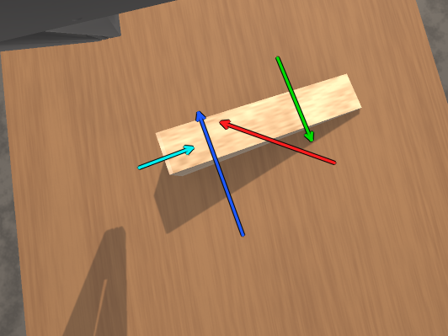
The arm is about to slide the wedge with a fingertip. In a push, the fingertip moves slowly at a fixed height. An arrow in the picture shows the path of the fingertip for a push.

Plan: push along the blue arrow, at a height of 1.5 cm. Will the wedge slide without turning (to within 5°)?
No

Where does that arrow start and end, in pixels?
From (242, 235) to (198, 112)
